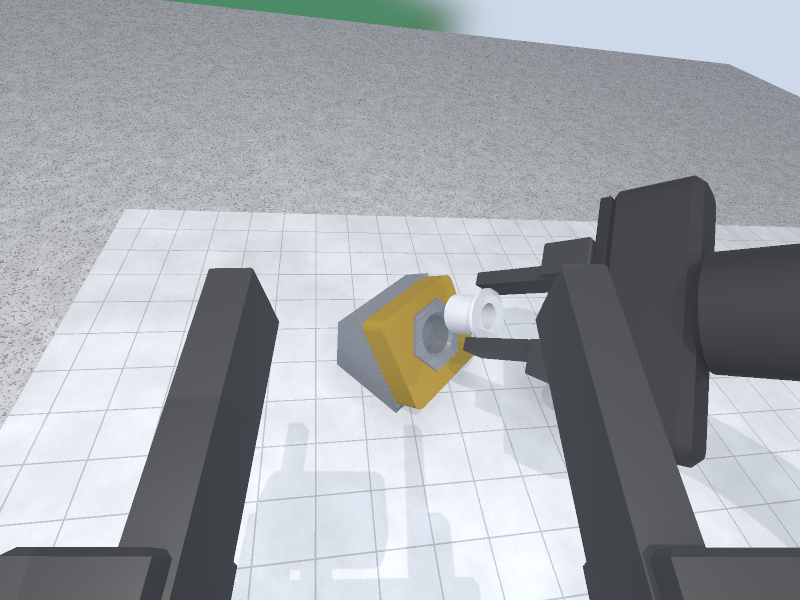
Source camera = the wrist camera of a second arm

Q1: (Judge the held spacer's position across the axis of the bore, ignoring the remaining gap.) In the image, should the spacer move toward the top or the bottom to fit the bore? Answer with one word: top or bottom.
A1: bottom

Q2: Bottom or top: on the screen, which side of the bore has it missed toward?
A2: top

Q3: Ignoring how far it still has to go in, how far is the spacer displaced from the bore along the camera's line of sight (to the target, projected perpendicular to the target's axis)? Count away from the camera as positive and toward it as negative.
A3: +3 mm

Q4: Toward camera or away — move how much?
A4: 3 mm toward the camera.

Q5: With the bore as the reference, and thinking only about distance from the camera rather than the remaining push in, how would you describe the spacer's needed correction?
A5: Closer to the camera

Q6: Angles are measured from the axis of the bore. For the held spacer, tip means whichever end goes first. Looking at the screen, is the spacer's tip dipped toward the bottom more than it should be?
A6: No

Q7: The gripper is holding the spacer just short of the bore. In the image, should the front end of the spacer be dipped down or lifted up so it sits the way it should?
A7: down

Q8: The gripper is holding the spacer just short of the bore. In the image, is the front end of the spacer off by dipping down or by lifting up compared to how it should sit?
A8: up
